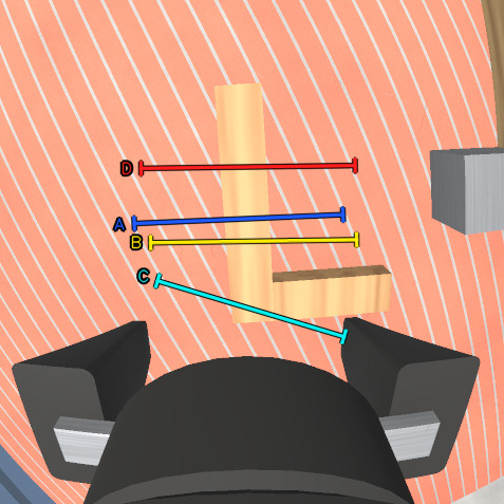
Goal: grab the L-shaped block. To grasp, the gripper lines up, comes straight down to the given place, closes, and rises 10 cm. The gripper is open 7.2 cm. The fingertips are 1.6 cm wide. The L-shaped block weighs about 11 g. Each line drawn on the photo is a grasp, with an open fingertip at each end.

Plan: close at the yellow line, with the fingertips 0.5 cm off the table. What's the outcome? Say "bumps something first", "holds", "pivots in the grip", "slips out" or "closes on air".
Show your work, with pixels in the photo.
Open fingertips: (150, 242) and (356, 239)
Way in: clear.
The fingers overlap it by 0.5 cm from their tips.
Width at the pads: 1.4 cm
Once gripped, the pads press on it head-on.
Weight: about 11 g
Center of mass: (277, 238), 1.0 cm horizontally from the middle of where it's gripped
The pads can hold that.
Answer: holds
